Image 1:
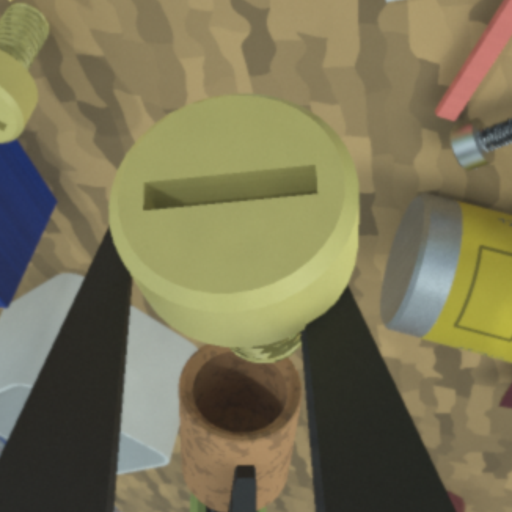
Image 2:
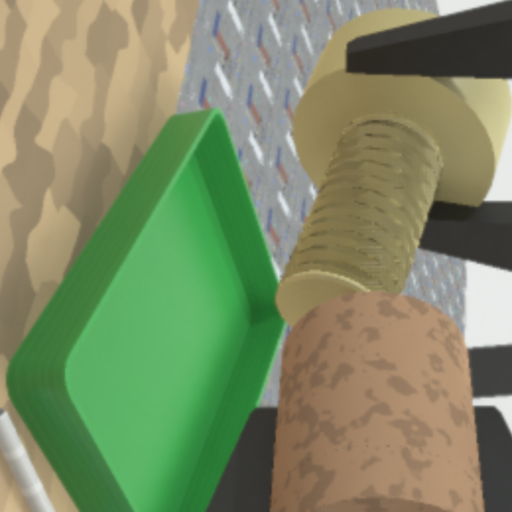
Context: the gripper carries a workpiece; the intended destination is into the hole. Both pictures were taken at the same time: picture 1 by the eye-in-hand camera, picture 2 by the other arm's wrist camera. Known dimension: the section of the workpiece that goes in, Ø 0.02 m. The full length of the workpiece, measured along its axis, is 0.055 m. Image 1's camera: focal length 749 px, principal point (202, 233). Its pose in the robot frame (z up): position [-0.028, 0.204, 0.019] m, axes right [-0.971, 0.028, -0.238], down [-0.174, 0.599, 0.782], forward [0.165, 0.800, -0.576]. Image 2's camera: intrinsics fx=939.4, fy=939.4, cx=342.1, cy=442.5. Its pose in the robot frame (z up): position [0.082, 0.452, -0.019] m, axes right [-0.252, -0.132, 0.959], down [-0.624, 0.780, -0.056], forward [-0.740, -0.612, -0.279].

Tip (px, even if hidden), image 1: (264, 320)
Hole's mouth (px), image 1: (240, 385)
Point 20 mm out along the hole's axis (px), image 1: (243, 331)
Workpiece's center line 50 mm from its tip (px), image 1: (233, 205)
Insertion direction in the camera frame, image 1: [0.00, 0.69, 0.72]
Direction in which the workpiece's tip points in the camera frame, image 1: [0.17, 0.46, 0.87]
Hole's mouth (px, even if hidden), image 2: (374, 360)
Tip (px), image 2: (330, 316)
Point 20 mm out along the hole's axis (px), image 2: (373, 272)
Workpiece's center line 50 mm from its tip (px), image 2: (407, 111)
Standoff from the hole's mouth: 15 mm
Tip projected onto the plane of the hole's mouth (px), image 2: (329, 383)
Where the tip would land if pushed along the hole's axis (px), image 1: (260, 360)
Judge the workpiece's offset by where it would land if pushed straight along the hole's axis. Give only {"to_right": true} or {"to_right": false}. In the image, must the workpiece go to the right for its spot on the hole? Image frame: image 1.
{"to_right": false}
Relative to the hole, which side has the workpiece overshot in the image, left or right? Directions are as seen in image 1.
Right
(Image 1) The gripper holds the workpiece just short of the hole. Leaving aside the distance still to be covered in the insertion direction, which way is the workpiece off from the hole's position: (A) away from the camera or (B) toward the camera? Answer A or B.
A
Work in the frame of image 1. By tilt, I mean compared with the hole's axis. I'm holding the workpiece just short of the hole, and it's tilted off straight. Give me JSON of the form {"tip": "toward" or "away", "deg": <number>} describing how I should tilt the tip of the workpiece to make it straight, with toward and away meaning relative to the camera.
{"tip": "toward", "deg": 17}
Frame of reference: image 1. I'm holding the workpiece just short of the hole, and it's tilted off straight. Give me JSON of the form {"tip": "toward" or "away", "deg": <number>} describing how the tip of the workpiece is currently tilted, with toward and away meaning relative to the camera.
{"tip": "away", "deg": 17}
